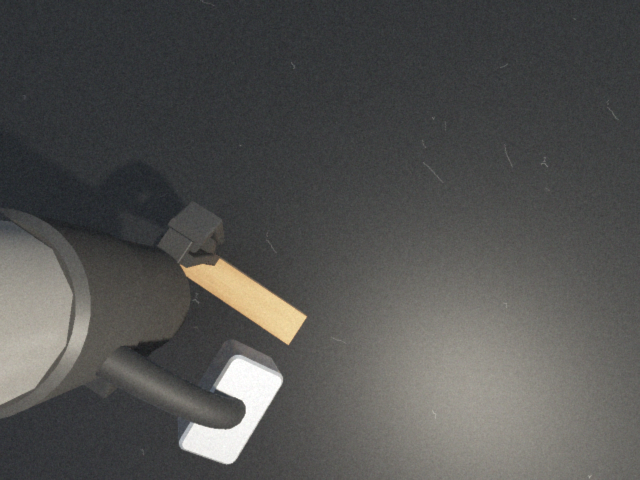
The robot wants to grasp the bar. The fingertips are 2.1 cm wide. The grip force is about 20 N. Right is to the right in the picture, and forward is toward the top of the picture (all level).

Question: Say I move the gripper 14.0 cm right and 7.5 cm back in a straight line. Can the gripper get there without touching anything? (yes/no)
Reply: yes
